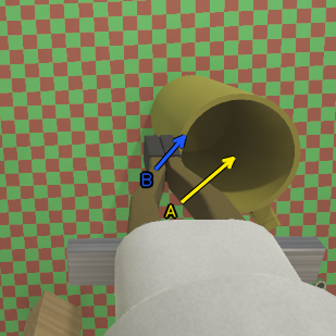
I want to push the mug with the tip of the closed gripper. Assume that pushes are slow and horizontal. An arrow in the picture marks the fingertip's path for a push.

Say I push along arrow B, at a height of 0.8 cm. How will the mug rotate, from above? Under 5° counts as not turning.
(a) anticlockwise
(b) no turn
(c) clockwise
b
